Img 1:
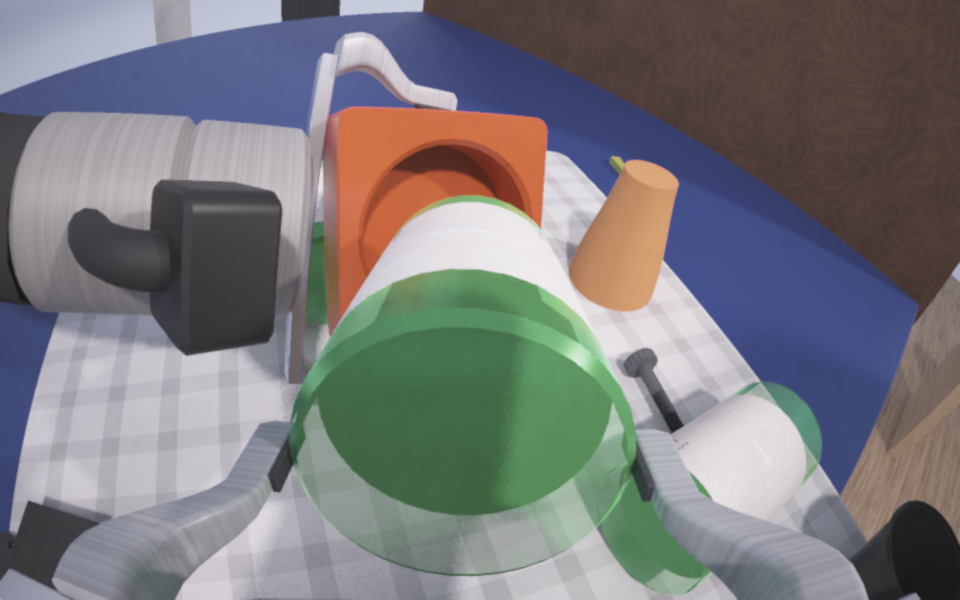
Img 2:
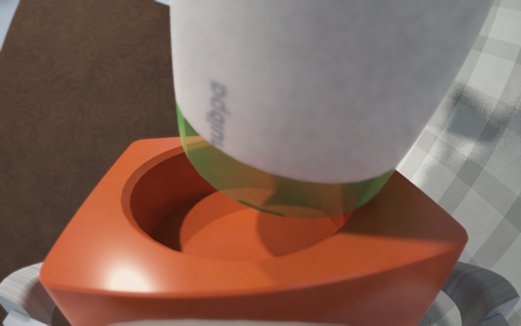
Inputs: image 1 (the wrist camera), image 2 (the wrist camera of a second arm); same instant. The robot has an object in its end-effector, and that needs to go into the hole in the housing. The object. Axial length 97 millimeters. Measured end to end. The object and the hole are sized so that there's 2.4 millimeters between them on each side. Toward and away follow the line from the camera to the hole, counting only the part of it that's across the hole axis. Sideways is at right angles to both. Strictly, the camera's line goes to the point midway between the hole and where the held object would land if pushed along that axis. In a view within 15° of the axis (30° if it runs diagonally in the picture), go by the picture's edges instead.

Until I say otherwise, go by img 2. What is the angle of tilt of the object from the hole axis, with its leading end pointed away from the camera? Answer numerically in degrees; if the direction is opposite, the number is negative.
25
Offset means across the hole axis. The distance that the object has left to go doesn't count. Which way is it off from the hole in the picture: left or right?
Right
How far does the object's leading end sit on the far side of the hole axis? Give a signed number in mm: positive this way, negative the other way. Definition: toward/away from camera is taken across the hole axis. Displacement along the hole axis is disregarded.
4
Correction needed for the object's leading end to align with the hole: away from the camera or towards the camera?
towards
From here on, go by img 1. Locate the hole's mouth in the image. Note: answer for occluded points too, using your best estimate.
(452, 234)
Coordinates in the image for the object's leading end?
(470, 280)
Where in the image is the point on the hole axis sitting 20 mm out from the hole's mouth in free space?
(476, 245)
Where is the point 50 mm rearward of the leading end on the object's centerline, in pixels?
(466, 348)
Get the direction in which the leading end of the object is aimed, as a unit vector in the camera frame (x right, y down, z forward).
[0.00, -0.37, 0.93]
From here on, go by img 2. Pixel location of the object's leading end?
(289, 126)
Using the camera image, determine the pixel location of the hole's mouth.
(241, 174)
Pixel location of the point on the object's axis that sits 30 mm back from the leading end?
(316, 24)
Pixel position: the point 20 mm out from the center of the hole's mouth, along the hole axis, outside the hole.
(239, 104)
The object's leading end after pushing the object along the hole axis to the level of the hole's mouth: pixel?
(287, 169)
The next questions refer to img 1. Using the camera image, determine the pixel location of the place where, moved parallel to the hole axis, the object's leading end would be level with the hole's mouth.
(454, 271)
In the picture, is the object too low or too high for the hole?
It's too low in the picture.
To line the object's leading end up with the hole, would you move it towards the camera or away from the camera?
towards
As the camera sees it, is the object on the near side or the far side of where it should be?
the far side
